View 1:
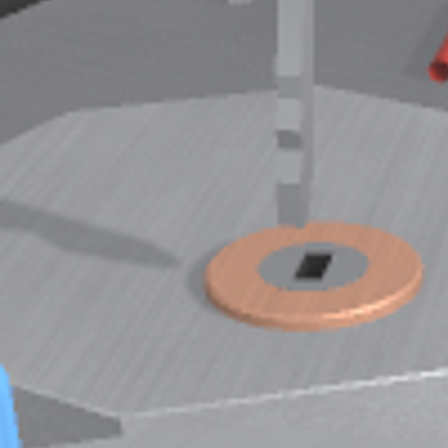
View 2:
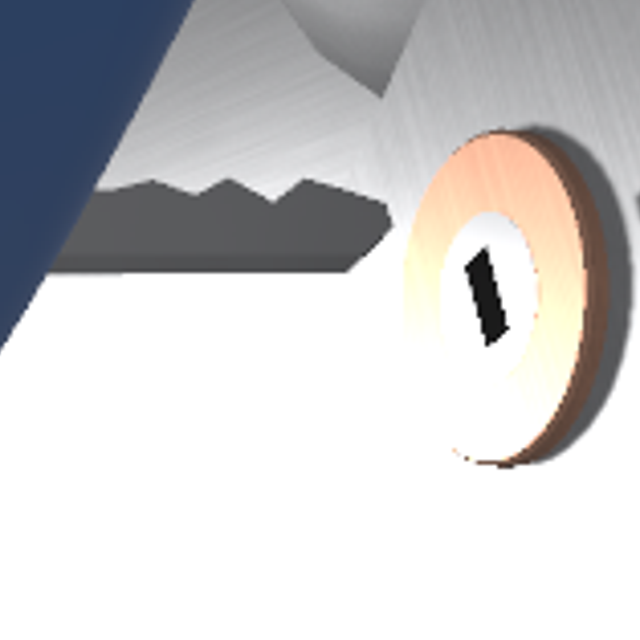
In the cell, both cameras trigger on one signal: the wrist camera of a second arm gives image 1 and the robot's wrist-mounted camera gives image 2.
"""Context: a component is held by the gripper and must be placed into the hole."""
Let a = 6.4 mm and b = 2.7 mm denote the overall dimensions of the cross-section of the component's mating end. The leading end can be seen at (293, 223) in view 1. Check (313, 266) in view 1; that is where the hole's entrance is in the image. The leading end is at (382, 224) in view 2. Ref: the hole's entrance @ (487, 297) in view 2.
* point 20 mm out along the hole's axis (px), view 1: (303, 99)
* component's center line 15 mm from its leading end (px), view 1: (294, 92)
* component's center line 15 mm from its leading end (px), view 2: (190, 224)
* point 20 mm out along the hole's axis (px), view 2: (238, 283)
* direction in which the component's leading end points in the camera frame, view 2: [0.96, 0.00, 0.29]
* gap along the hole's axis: 7.7 mm
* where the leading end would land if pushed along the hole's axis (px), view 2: (474, 230)
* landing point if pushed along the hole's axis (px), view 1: (297, 287)

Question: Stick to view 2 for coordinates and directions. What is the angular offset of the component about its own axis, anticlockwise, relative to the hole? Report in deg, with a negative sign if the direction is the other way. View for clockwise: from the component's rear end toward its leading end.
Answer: 0

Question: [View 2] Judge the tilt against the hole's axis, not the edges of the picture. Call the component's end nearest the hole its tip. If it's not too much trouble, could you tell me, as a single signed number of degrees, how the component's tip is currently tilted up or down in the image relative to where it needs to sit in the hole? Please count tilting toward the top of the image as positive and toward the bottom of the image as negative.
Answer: +3°

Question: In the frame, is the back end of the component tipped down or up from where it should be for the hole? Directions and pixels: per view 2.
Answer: down

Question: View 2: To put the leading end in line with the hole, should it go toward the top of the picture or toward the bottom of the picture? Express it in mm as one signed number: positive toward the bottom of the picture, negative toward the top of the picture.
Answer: 4.8

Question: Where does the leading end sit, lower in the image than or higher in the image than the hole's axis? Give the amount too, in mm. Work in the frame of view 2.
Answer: 4.8 mm higher

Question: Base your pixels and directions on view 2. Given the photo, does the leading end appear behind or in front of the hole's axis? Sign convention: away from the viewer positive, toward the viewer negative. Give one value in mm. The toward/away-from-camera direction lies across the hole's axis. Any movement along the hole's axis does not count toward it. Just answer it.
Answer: 2.1

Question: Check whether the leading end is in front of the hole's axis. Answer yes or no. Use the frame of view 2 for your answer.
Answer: no

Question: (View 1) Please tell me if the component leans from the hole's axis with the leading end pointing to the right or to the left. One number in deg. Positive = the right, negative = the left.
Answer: -4

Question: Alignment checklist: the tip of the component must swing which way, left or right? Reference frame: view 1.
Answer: right
